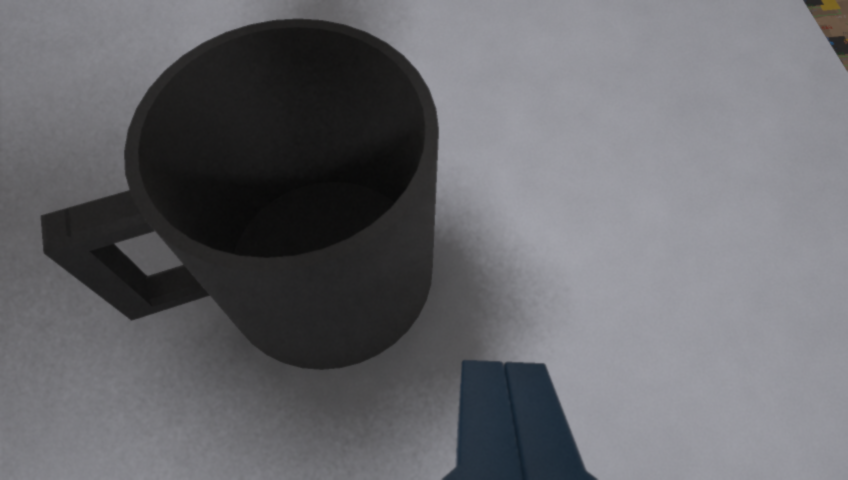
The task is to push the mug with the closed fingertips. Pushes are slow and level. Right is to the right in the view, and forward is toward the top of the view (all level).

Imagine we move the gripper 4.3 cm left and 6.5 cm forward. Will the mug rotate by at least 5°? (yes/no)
yes
